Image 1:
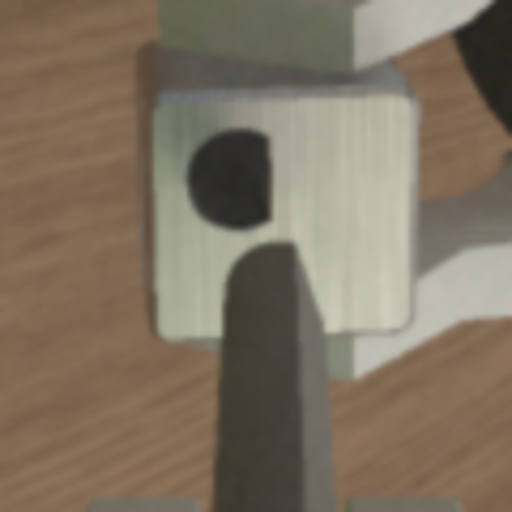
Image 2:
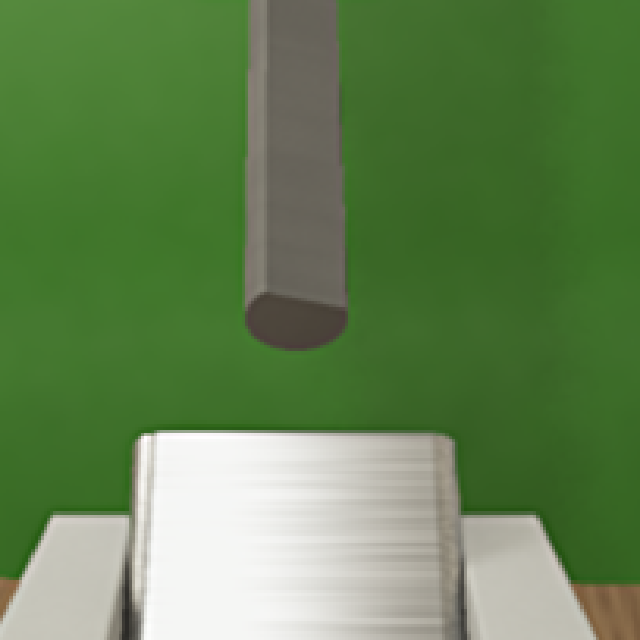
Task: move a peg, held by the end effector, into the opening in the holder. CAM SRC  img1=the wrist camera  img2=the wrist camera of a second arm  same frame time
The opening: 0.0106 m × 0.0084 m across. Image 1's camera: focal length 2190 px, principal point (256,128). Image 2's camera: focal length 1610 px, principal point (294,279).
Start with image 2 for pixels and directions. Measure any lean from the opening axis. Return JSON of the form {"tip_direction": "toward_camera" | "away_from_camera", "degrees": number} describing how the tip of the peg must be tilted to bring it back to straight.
{"tip_direction": "away_from_camera", "degrees": 6}
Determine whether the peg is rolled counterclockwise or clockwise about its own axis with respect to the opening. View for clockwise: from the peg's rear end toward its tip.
counterclockwise
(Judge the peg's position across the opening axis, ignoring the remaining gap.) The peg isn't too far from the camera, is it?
No, it isn't.
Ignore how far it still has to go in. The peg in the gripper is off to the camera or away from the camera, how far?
To the camera, 1.8 mm.
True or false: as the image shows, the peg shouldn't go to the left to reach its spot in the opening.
True
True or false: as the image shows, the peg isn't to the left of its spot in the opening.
False
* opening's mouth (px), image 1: (239,180)
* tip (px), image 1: (279,293)
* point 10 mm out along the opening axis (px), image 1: (248,211)
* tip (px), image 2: (296,318)
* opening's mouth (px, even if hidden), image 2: (340,526)
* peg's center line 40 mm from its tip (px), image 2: (293,51)
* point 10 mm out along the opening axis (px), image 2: (338,431)
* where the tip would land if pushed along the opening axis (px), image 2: (296,517)
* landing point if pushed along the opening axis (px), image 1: (257,218)
